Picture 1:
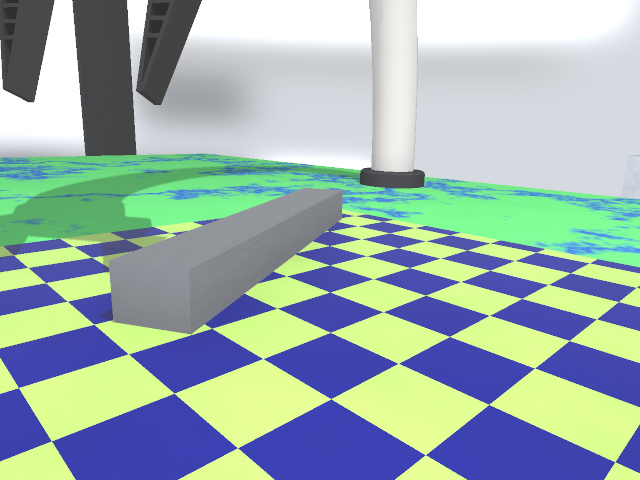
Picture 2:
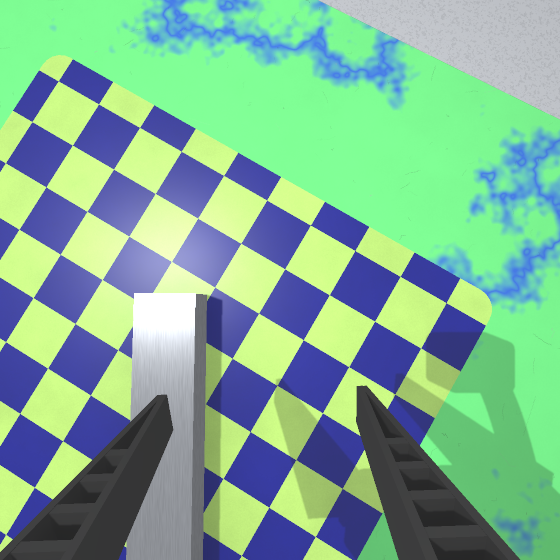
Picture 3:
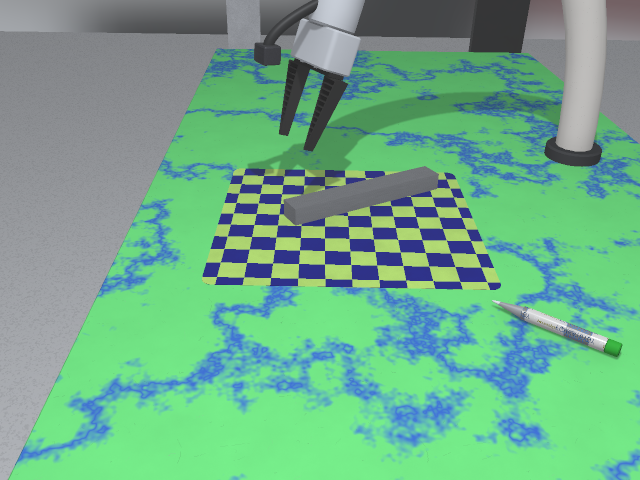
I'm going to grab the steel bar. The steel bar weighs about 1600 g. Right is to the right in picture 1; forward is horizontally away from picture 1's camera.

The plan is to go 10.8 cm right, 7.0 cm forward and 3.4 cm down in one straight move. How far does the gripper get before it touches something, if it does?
All the way
